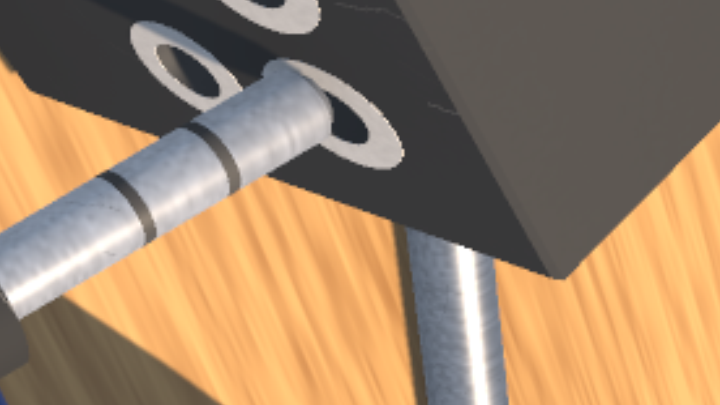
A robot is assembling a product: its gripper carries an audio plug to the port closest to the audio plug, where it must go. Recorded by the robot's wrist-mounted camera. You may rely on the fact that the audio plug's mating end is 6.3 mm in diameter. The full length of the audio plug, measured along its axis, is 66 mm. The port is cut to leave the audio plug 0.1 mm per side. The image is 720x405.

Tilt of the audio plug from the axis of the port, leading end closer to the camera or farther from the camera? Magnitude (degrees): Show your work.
If it were straight, the audio plug would be seen about 67° from end-on
It's seen about 63° from end-on
Its tail end leans 67 - 63 = 4° closer to the camera, so its leading end points farther from the camera
Answer: farther, 4°
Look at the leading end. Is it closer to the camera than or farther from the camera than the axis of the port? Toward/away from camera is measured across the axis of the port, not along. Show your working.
Leading end at (310, 98), port at (330, 113)
Gap along the axis ≈ 0.7 mm
Pushed straight in, it lands at (317, 92)
Its miss has a component of 9.2 px closer to the camera
Scale that way ≈ 5.39 px/mm
Offset = 9.2 / 5.39 = 1.7 mm
Answer: closer
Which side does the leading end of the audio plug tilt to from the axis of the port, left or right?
right
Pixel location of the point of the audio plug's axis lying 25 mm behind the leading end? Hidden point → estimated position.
(33, 261)
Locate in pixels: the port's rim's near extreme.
(343, 101)
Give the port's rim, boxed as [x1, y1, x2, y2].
[293, 83, 369, 143]
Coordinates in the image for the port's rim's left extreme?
(294, 86)
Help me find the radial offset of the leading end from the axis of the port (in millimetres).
2.5 mm
